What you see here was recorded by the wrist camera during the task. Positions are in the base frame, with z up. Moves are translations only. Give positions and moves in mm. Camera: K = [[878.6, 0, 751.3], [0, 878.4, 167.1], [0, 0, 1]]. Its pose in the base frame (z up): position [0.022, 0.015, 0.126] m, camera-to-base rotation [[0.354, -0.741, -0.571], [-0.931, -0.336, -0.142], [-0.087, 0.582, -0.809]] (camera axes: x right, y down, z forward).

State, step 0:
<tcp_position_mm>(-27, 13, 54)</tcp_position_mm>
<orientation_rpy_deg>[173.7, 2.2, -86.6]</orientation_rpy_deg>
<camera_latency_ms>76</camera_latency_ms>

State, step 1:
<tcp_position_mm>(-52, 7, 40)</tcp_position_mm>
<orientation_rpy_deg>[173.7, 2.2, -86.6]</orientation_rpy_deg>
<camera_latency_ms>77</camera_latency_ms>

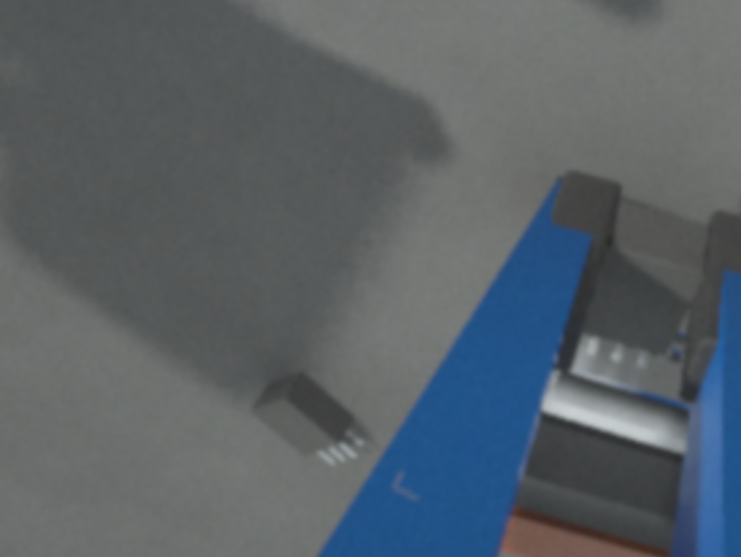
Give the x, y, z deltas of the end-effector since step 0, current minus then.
(-25, -6, -14)
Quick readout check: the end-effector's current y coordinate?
7
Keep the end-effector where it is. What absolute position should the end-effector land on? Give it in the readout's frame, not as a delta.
(-52, 7, 40)
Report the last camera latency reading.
77 ms
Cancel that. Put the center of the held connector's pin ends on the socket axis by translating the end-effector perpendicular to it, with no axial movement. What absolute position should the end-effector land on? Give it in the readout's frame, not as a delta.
(-52, 2, 35)
